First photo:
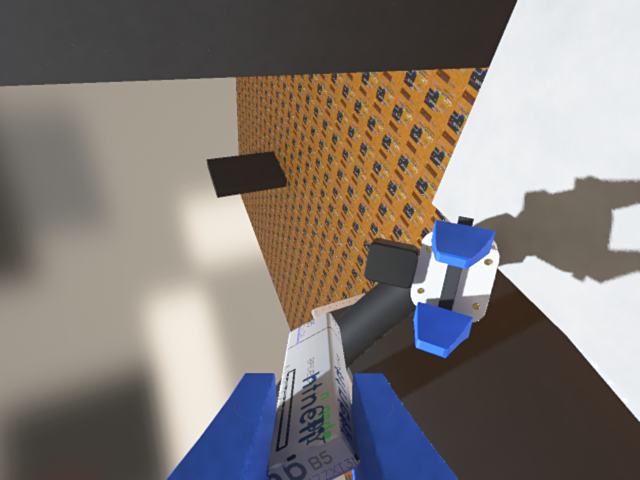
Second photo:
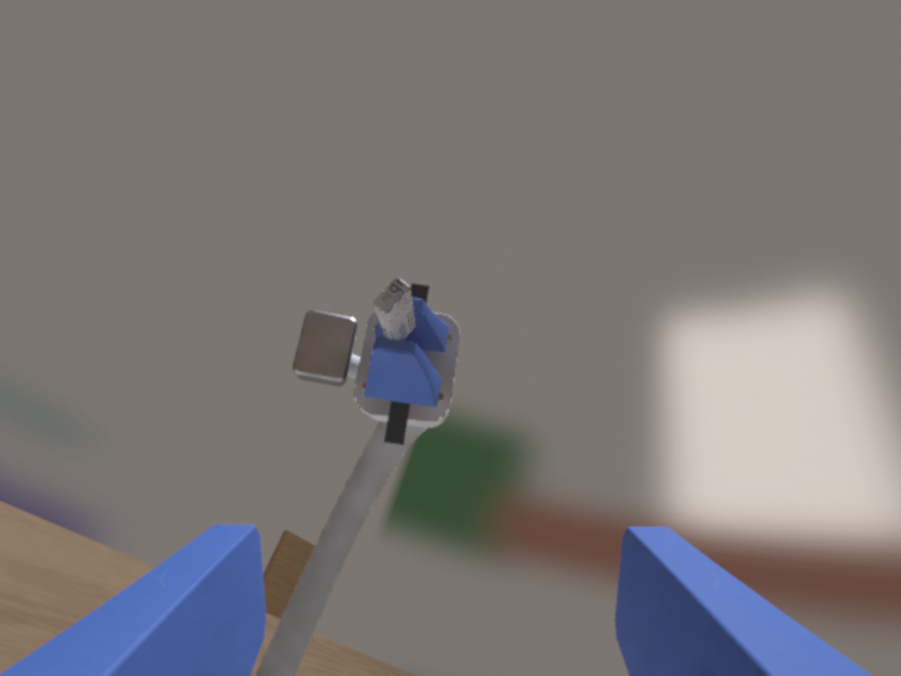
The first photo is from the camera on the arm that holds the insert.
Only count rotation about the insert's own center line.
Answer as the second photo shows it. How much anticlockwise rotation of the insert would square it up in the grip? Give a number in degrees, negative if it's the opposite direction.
31
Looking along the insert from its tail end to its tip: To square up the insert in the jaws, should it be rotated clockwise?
yes
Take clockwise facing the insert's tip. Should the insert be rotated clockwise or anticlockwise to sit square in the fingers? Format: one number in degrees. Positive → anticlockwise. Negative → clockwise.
31
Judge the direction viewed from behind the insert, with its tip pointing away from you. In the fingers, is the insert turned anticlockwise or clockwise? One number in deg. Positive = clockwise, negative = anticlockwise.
-31
